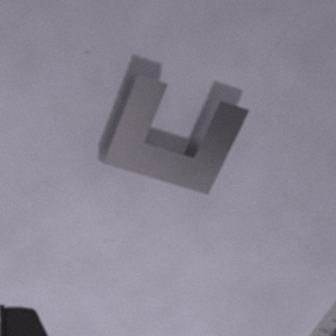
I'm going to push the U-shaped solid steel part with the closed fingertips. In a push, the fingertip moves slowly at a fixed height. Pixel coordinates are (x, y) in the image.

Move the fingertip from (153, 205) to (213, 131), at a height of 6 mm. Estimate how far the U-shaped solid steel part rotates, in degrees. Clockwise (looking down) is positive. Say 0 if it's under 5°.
-46
